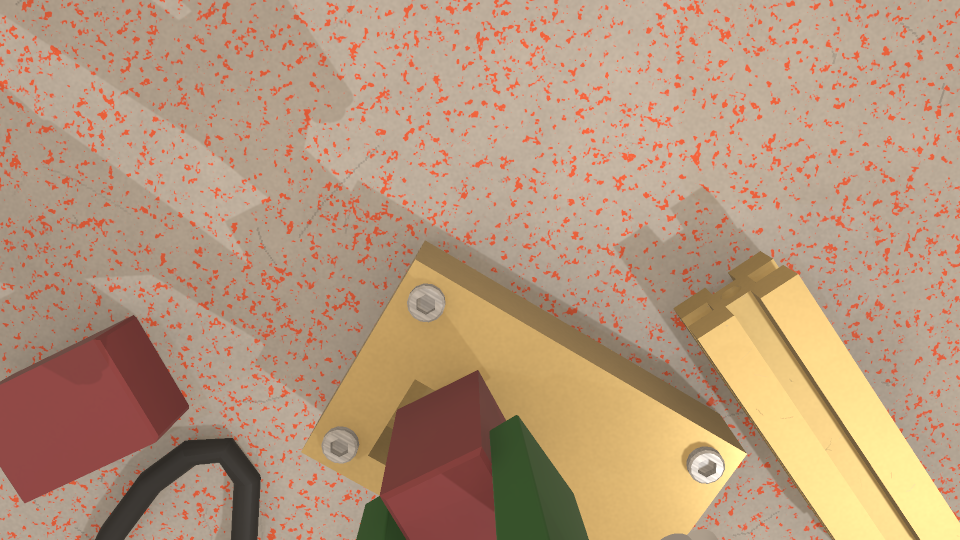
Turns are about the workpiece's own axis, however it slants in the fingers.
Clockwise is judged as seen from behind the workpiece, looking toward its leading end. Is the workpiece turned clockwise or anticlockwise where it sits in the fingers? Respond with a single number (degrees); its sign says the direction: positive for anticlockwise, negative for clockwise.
-6
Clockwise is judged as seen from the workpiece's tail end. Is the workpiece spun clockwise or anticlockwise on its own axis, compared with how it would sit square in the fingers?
clockwise
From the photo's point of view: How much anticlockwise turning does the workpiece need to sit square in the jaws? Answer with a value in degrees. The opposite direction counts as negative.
6
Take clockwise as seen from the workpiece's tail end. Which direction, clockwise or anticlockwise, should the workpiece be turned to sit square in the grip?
anticlockwise
